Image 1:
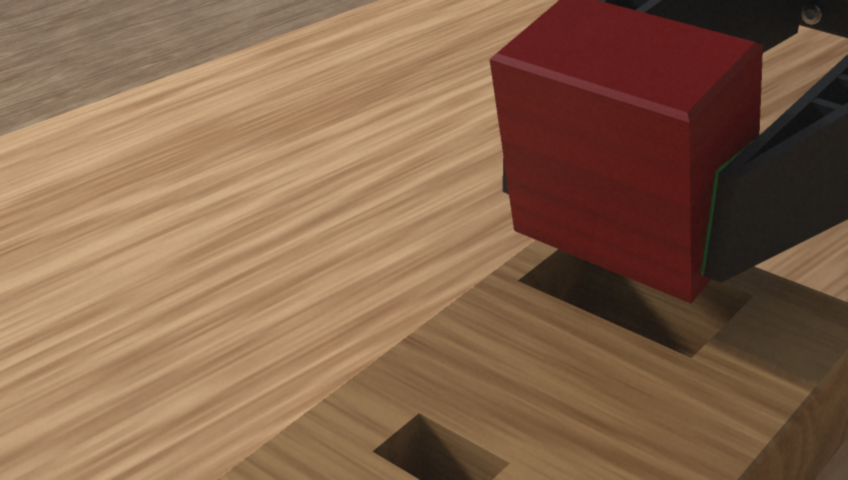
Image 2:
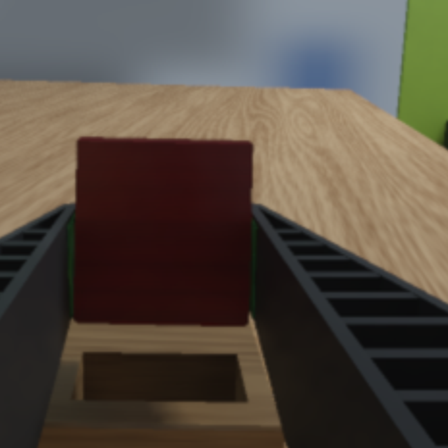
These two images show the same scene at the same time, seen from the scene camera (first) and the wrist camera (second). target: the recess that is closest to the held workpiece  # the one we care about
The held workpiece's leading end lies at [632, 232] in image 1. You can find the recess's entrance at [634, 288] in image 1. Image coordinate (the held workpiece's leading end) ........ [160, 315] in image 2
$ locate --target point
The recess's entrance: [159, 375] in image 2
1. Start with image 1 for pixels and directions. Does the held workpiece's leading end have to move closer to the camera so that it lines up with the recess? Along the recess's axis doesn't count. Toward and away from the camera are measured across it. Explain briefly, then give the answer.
Image 1: lower end at [632, 232], recess at [634, 288]
Image 2: lower end at [160, 315], recess at [159, 375]
Let g be the gap along the axis, d the offset away from image 1's camera, and s the offset to the right in image 1
s ≈ -0.9 mm
In image 1 it looks 9.0 mm out along the axis: 0.81 g + 0.59 d = 9.0
In image 2 it looks 11.9 mm out along the axis: 0.89 g - 0.4 d - 0.23 s = 11.9
Solving: g = 12.4 mm, d = -1.7 mm
=> no
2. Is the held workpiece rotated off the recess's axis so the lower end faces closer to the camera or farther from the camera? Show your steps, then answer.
Lower end at [632, 232]
30 mm back along its center line: [624, 80]
If it were straight, that would be at [645, 64]
The difference has a component of 14.1 px closer to the camera
At about 2.98 px/mm, that's 14.1 / 2.98 = 4.7 mm
Its back end leans asin(4.7 / 30) = 9° that way, so its lower end points farther from the camera
=> farther
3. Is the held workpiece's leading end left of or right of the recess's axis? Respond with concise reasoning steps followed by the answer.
Lower end at [632, 232], recess at [634, 288]
Gap along the axis ≈ 12.4 mm
Pushed straight in, it lands at [627, 293]
Its miss has a component of 5.7 px left
Scale that way ≈ 6.0 px/mm
Offset = 5.7 / 6.0 = 1.0 mm
=> left
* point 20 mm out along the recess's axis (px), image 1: [642, 187]
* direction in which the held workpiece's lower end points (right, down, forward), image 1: [0.15, 0.74, 0.66]
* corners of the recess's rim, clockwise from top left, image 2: [82, 351], [237, 354], [248, 403], [70, 400]
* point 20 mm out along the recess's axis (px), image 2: [161, 283]
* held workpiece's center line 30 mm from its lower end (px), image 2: [164, 167]
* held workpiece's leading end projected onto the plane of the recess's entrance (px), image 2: [159, 371]
